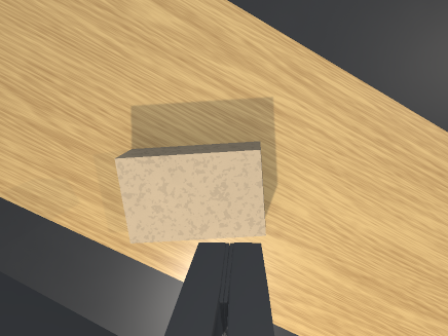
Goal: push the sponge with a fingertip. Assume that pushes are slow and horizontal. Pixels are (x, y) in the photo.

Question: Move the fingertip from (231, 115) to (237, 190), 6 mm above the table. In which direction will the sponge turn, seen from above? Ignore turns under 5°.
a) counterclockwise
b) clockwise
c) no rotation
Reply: b
